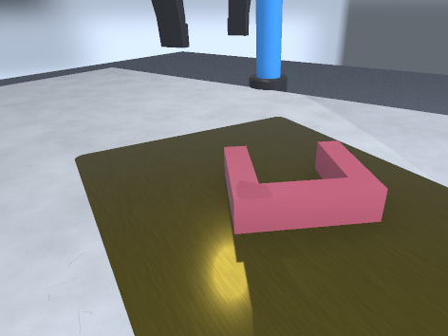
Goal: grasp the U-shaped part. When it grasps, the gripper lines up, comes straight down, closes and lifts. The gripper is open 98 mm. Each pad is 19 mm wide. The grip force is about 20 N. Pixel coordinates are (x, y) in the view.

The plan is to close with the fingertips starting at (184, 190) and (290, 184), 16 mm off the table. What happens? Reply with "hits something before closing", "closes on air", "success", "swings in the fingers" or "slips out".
success
